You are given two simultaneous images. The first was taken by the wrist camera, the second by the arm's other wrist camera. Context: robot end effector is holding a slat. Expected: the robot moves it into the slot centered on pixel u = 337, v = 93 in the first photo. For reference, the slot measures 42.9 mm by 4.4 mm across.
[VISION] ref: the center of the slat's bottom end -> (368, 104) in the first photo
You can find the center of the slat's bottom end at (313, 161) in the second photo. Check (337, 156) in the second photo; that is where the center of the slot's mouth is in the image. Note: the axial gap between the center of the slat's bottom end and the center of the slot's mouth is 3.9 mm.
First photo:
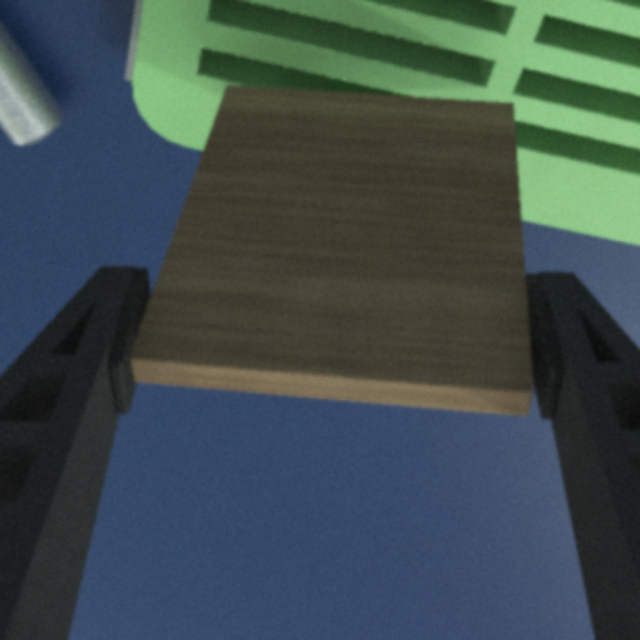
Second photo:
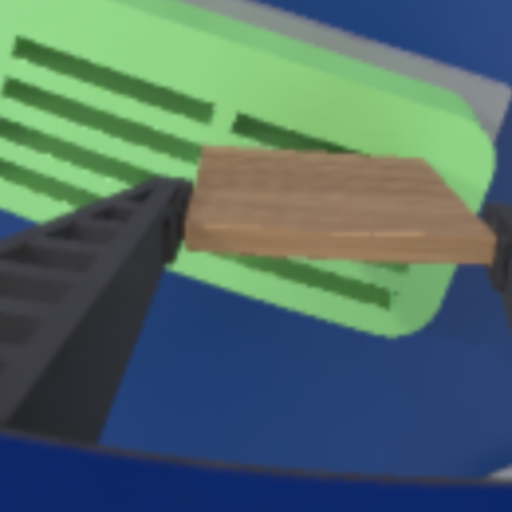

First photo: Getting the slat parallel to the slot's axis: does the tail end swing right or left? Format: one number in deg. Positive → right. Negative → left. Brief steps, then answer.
Leading end at (368, 104)
50 mm back along its center line: (331, 361)
If it were straight, that would be at (377, 332)
The difference has a component of 46.0 px left
At about 9.34 px/mm, that's 46.0 / 9.34 = 4.9 mm
Its tail end leans asin(4.9 / 50) = 6° that way, so its leading end points right
Final answer: 6
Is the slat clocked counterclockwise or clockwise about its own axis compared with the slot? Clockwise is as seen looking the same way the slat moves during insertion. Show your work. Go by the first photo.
Across its leading end, its midline runs from (227, 95) to (512, 113)
Matched to the slot, that would run from (229, 67) to (504, 140)
So it's rolled about 14° counterclockwise
Final answer: Counterclockwise
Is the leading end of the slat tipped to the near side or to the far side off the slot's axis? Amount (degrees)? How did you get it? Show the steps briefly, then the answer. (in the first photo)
If it were straight, the slat would be seen about 29° from end-on
It's seen about 34° from end-on
Its tail end leans 34 - 29 = 5° to the far side, so its leading end points to the near side
Final answer: Near side, 5 degrees
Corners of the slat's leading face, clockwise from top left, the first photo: (226, 84), (513, 102), (510, 124), (228, 106)
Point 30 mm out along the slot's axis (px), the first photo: (336, 204)
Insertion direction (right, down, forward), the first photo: [0.01, -0.57, 0.82]
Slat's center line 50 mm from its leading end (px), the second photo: (340, 238)
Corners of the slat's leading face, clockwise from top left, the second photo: (204, 144), (422, 157), (420, 177), (202, 164)
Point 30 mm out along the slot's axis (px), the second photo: (336, 209)
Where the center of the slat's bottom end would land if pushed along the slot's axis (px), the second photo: (314, 155)
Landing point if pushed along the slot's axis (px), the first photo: (367, 92)
